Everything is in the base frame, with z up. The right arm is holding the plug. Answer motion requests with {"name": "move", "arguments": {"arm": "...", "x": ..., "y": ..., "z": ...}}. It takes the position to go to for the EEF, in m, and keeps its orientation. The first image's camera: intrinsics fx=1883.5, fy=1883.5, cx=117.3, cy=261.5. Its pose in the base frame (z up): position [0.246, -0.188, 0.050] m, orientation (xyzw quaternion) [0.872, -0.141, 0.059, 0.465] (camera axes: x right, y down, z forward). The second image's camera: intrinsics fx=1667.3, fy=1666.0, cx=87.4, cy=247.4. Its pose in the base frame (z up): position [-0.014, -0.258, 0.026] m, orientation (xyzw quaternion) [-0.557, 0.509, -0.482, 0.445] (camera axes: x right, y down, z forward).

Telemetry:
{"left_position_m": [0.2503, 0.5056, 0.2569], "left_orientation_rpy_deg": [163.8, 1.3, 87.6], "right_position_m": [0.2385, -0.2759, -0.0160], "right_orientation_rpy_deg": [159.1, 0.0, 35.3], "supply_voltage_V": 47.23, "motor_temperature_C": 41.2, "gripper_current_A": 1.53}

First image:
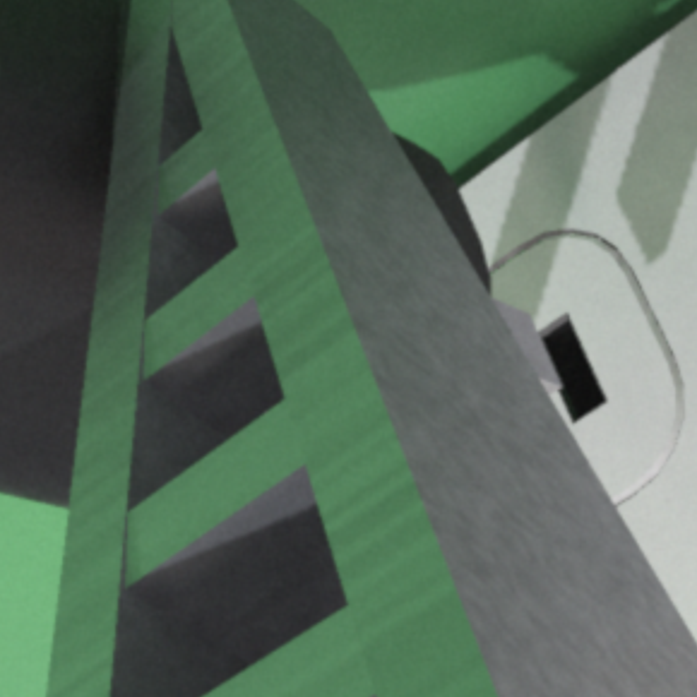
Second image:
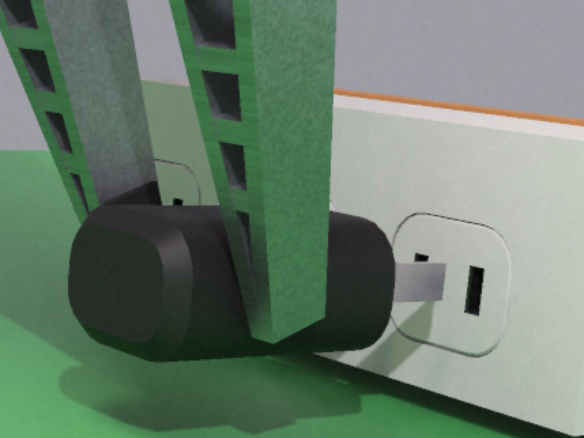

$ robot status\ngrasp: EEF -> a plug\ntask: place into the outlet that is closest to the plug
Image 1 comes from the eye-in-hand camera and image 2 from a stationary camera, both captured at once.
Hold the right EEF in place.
{"name": "move", "arguments": {"arm": "right", "x": 0.2385, "y": -0.2759, "z": -0.0160}}
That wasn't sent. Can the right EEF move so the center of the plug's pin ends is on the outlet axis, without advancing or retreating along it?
{"name": "move", "arguments": {"arm": "right", "x": 0.2375, "y": -0.2766, "z": -0.0175}}
